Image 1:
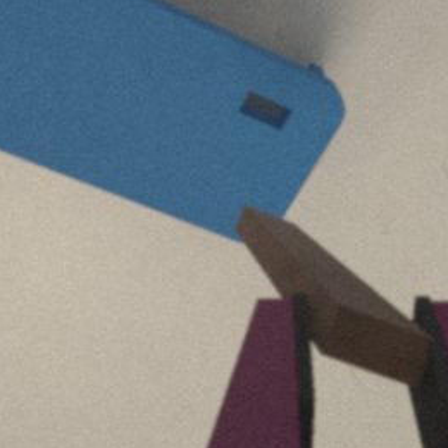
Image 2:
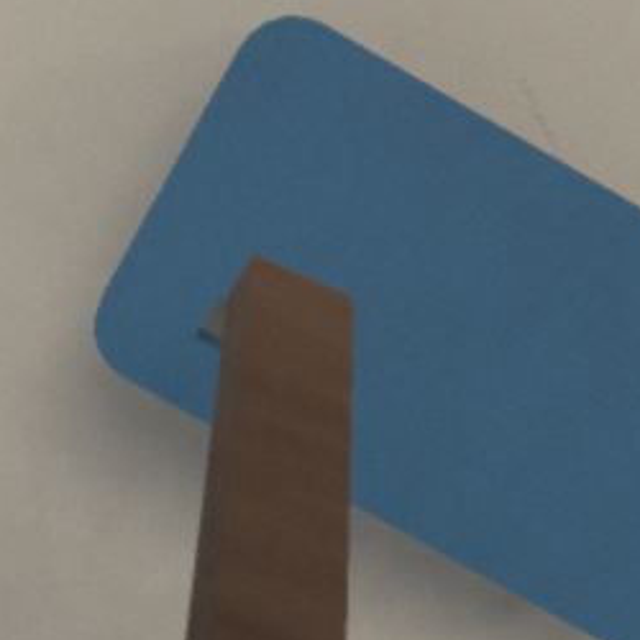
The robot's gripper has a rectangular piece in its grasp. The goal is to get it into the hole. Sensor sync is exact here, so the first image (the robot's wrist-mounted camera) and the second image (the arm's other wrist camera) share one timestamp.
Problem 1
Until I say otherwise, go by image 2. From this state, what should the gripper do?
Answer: Swing the rectangular piece's rear end 3 degrees right and 24 degrees up in the image, pivoting on its tip. Roll it 3 degrees clockwise, as seen from its rear end. Shift the rectangular piece 3.1 mm left and 10.7 mm down in the image. Then guide it straight in.
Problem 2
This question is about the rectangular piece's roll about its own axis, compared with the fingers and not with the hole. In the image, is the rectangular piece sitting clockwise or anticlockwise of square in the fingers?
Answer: clockwise
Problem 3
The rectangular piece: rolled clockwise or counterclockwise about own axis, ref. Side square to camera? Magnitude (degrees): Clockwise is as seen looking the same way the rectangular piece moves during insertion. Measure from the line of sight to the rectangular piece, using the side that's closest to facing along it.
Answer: clockwise, 24 degrees
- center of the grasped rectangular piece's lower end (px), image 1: [264, 226]
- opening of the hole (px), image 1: [265, 111]
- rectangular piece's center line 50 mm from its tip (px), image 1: [323, 288]
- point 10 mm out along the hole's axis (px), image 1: [270, 131]
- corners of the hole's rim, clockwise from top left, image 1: [249, 90], [293, 110], [281, 130], [238, 111]
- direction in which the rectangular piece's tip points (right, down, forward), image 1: [-0.14, -0.05, 0.99]
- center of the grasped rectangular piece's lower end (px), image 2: [290, 296]
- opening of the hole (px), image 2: [247, 338]
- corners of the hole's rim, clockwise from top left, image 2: [219, 294], [301, 340], [275, 381], [194, 336]
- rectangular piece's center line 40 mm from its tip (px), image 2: [266, 622]
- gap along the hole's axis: 28.2 mm
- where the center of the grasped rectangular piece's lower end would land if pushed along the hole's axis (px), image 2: [281, 243]
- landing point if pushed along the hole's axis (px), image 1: [251, 155]
